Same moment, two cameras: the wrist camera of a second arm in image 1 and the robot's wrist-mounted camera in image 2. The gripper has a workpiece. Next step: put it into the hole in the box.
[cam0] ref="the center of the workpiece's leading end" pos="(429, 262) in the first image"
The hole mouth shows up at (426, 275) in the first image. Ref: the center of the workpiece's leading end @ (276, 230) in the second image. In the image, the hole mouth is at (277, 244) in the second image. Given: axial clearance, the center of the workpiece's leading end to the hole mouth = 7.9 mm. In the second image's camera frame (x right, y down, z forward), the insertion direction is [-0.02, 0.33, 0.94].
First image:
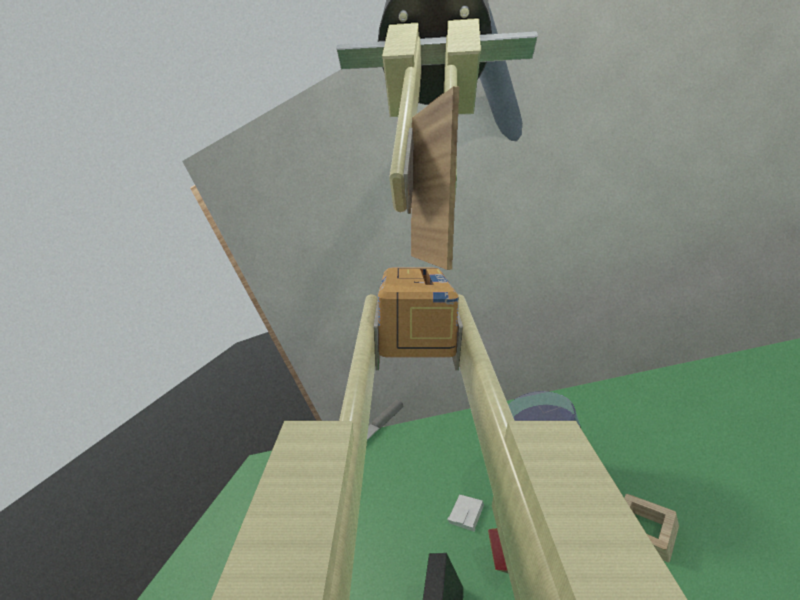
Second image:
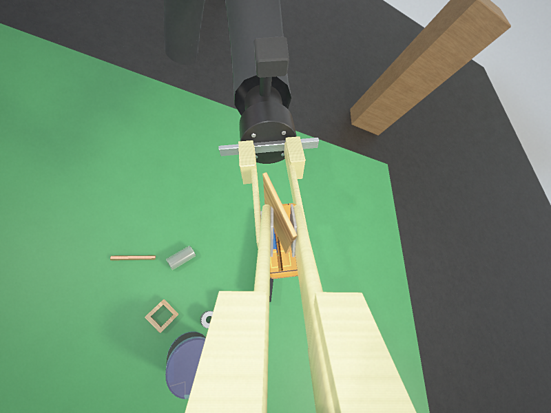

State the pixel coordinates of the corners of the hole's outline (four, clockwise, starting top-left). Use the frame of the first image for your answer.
(419, 268), (426, 268), (434, 284), (425, 284)
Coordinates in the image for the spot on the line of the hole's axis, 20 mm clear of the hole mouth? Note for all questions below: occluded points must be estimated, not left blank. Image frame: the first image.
(427, 233)
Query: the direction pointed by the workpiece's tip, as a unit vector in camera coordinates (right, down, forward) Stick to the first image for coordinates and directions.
[0.00, 0.96, 0.26]
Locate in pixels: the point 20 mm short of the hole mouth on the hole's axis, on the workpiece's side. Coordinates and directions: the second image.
(278, 239)
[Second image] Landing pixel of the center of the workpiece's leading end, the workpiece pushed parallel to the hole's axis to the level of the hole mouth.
(276, 232)
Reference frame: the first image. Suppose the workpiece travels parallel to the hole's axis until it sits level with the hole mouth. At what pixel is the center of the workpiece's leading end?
(428, 279)
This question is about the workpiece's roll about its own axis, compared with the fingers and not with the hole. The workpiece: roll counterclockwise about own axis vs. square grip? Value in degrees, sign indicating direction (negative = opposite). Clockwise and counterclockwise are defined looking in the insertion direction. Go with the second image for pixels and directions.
24.7
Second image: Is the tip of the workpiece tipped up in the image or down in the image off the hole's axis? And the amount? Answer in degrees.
0.5° down
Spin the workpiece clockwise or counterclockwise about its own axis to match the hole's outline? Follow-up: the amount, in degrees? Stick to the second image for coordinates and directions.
17.7° clockwise
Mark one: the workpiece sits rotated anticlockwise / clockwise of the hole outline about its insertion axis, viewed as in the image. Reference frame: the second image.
anticlockwise
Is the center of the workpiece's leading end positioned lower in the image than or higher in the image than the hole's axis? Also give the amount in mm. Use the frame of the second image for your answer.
10.1 mm higher
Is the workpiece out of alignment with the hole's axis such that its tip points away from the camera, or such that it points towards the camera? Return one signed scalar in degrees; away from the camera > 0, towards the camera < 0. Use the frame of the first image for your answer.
0.5
